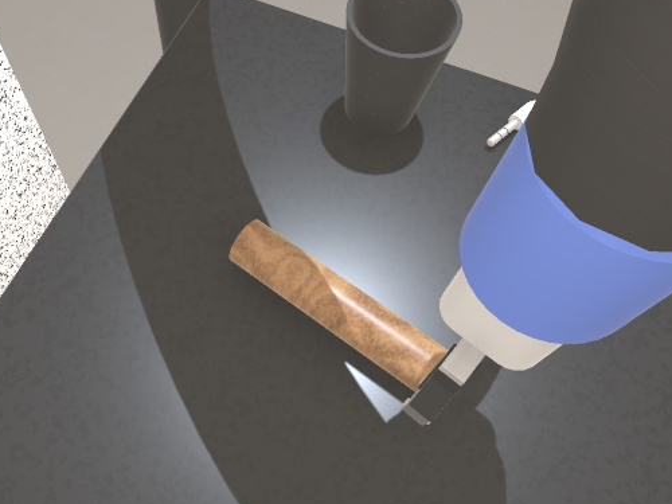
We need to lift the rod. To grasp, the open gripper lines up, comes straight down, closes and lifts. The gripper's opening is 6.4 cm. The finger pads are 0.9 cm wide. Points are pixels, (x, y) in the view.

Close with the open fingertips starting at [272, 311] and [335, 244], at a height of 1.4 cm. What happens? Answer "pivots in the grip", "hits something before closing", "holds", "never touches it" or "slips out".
holds
